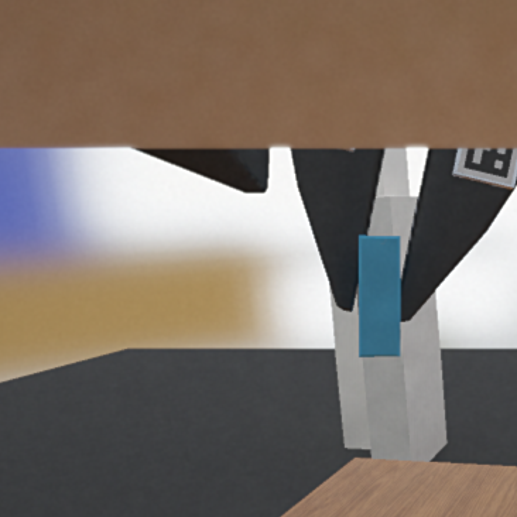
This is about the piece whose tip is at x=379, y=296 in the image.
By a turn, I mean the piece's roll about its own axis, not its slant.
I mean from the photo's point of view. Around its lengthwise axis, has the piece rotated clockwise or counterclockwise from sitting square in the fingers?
counterclockwise
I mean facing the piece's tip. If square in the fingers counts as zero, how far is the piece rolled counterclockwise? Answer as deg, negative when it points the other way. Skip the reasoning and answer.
11.3
